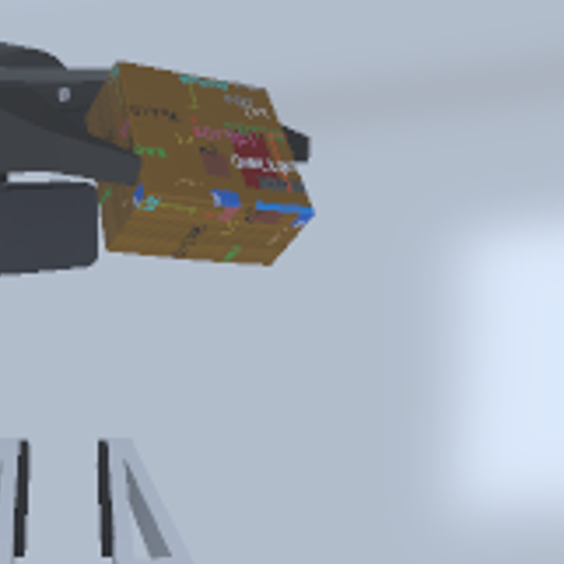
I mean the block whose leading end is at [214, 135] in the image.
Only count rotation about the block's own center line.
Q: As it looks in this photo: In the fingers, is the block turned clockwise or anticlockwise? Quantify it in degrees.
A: 17° clockwise
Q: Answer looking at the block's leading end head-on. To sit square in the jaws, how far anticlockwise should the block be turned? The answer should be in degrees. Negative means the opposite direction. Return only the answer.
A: 17
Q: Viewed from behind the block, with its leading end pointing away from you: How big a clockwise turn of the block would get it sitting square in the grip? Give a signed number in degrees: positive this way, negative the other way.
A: 17
